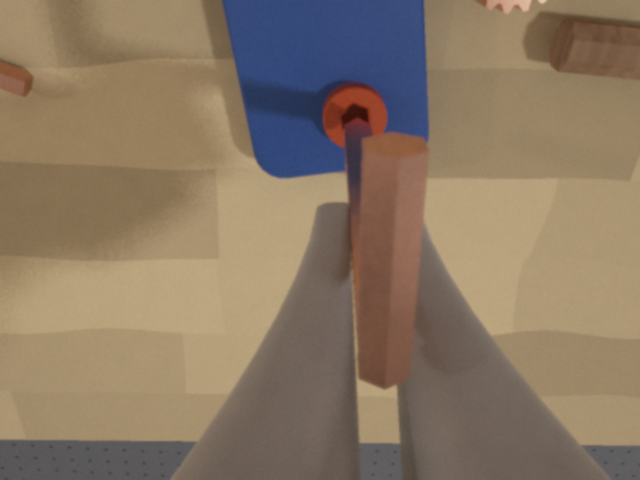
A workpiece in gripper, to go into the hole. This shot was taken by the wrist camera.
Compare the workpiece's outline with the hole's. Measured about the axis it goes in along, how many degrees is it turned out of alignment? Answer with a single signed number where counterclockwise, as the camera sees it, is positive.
-7 degrees
